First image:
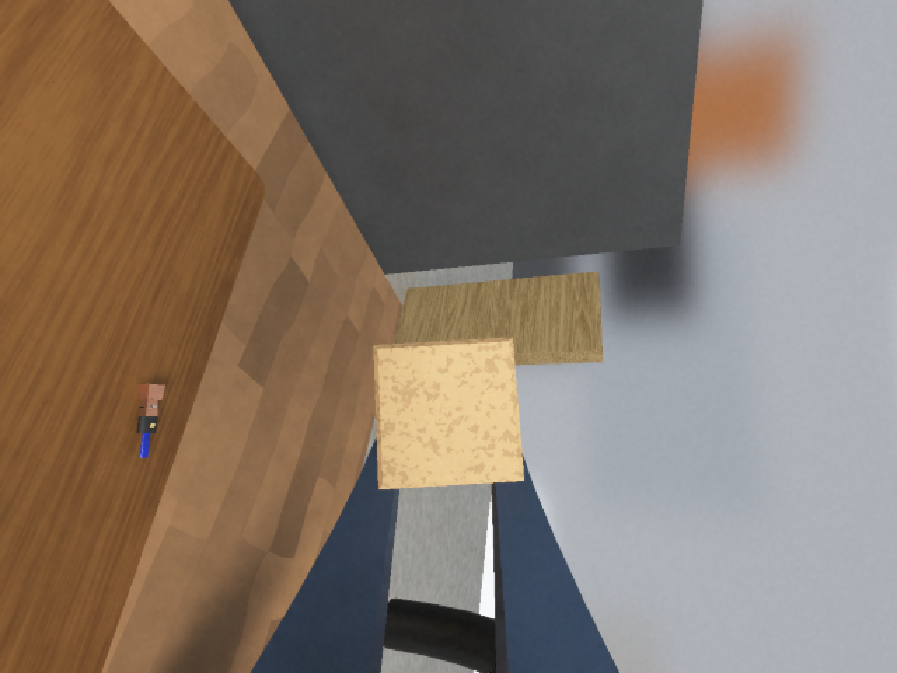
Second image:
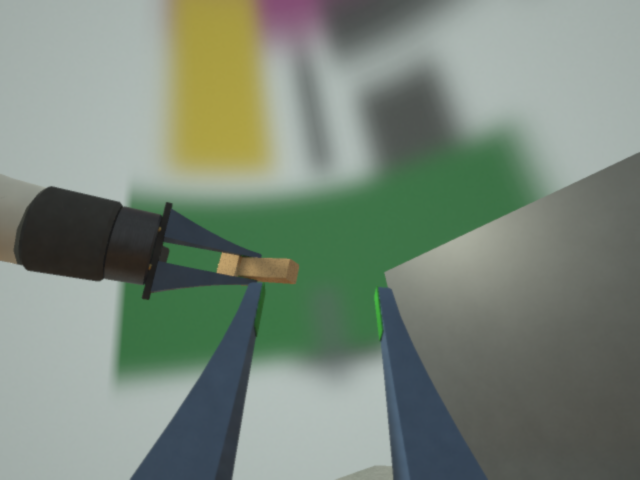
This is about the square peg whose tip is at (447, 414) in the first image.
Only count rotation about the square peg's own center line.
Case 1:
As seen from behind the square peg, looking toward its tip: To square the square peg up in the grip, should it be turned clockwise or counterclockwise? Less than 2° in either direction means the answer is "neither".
Clockwise

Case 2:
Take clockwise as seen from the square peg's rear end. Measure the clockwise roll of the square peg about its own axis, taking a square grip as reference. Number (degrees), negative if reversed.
-6

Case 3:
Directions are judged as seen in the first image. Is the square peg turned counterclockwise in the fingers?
Yes

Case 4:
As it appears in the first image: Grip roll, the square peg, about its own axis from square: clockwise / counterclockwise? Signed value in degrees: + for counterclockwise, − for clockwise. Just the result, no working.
+6
